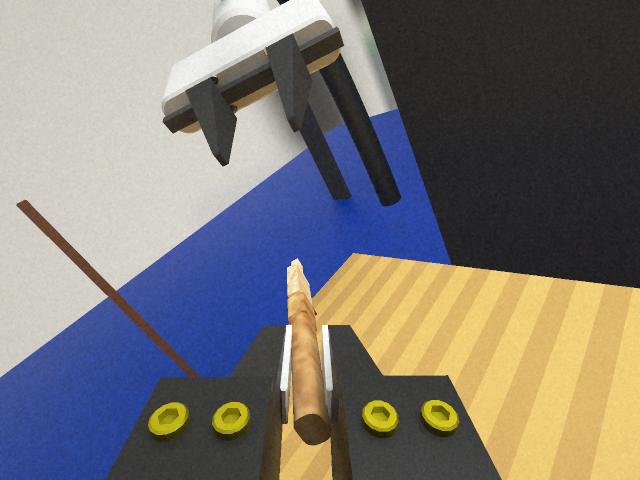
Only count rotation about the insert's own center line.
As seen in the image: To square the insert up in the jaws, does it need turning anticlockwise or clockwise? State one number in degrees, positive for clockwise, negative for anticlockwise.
28
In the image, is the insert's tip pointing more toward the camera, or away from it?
away
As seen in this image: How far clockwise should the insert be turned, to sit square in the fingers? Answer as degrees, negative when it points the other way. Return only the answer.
28
